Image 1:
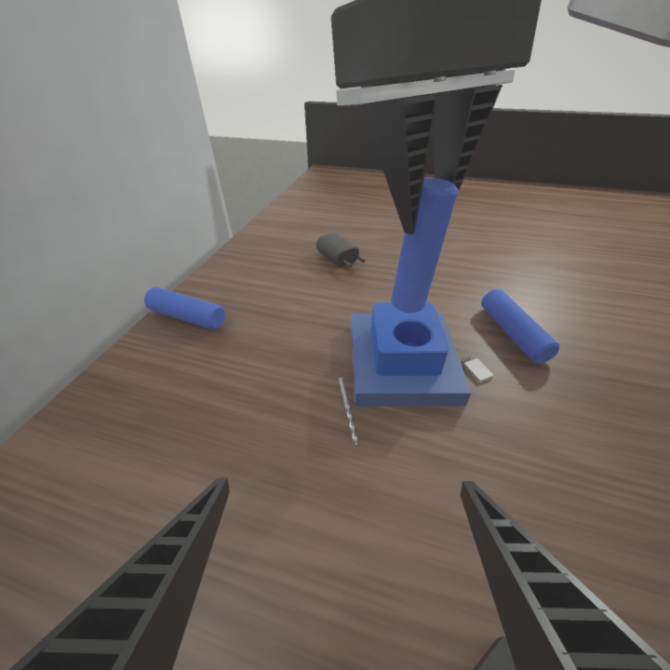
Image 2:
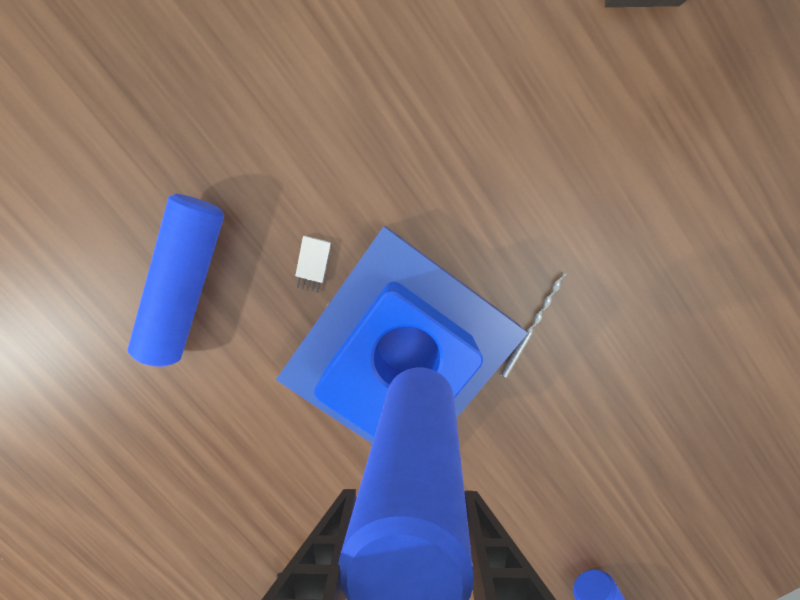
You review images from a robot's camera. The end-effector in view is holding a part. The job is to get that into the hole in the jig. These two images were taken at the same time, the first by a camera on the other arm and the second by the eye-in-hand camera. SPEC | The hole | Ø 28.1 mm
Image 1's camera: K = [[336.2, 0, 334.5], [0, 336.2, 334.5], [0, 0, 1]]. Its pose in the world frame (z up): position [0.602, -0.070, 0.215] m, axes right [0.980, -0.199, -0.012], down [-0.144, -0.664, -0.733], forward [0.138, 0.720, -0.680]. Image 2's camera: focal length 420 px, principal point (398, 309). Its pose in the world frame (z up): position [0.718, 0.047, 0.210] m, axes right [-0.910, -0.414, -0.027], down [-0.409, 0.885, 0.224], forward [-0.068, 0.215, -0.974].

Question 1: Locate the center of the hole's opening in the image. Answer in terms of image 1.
(412, 332)
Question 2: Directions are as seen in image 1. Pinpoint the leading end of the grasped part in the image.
(407, 304)
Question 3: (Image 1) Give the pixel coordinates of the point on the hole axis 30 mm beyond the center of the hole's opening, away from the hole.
(418, 300)
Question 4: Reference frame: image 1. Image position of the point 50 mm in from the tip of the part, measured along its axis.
(423, 237)
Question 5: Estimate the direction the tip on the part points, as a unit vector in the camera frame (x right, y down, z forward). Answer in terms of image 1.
[-0.05, 0.74, 0.67]
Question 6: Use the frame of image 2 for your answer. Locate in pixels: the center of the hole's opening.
(406, 359)
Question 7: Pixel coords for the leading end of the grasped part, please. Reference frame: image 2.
(420, 397)
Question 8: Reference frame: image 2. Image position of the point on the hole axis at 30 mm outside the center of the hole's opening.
(406, 388)
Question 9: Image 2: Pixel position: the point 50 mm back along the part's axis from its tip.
(413, 479)
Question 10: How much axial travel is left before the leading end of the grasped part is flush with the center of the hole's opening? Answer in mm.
26.3 mm
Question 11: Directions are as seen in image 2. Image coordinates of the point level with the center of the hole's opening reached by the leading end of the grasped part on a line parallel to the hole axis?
(419, 370)
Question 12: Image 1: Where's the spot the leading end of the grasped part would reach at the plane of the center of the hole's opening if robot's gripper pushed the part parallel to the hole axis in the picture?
(402, 331)
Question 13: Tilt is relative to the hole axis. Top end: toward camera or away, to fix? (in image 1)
toward
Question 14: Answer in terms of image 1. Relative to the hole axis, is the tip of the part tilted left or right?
left
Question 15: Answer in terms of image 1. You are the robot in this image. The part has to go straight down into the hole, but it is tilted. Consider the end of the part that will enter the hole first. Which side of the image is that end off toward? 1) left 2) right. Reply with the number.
1
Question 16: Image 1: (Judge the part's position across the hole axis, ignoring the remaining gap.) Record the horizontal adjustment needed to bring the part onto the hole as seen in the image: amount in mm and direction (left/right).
7.0 mm right
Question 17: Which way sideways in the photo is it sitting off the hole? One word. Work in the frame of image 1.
left
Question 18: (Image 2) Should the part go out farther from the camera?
No
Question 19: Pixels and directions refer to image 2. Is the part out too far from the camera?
Yes
